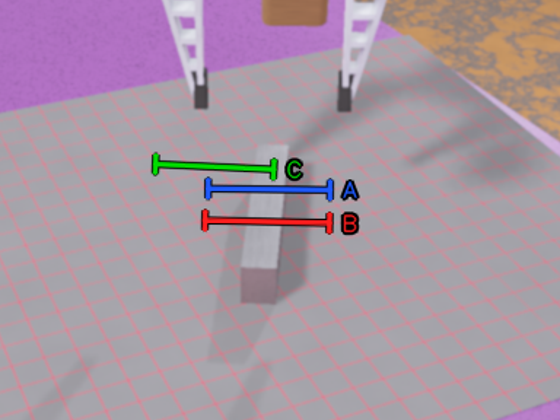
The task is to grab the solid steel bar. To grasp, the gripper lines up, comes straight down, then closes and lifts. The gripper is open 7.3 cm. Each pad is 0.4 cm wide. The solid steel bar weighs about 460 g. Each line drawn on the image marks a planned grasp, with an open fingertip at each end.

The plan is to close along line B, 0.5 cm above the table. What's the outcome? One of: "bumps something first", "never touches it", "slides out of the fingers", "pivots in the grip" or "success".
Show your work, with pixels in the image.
Open fingertips: (205, 220) and (329, 223)
Way in: clear.
The fingers overlap it by 1.9 cm from their tips.
Width at the pads: 1.8 cm
Once gripped, the pads press on it head-on.
Weight: about 460 g
Center of mass: (266, 219), 0.8 cm horizontally from the middle of where it's gripped
The pads can hold that.
Answer: success
